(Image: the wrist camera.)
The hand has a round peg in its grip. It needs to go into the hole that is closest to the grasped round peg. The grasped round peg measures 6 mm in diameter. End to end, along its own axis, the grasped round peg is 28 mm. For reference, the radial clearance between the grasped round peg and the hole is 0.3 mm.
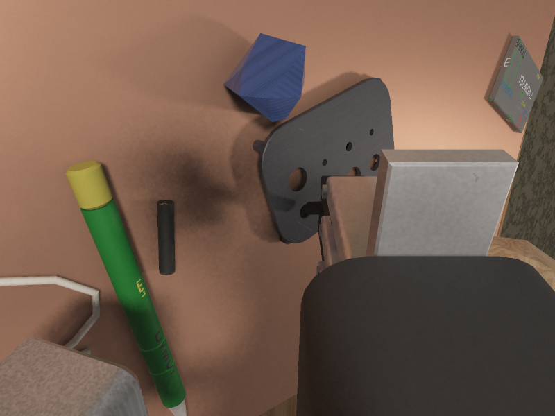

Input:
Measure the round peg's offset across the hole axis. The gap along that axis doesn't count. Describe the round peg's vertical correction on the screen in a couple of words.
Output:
Move it down
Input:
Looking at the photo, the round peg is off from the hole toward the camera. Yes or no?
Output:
Yes
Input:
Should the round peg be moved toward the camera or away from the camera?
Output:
away from the camera
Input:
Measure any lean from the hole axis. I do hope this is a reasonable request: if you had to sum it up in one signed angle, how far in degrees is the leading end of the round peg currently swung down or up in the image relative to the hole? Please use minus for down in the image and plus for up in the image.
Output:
-19°
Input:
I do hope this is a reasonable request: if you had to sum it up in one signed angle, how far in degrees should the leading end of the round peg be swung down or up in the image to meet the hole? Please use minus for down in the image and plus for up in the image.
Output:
+19°
